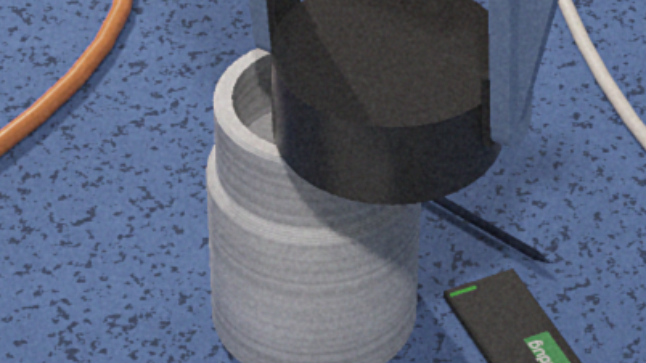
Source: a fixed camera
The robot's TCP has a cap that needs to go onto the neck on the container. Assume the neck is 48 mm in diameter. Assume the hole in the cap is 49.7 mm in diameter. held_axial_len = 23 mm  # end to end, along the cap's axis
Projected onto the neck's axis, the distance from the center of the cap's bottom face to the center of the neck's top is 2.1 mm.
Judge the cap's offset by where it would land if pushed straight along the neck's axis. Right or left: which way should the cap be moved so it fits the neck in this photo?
left

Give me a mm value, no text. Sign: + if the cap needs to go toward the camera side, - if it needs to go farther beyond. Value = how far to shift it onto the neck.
-13.1
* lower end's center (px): x=388, y=126
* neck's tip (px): x=314, y=96
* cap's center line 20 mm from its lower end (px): x=390, y=59
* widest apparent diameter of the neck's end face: 194 px
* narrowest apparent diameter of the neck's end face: 124 px
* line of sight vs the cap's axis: 49°
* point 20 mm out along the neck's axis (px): x=314, y=29
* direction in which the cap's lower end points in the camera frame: [-0.02, 0.81, 0.59]
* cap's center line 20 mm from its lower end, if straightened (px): x=390, y=59
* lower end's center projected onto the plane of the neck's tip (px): x=388, y=133
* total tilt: 0°
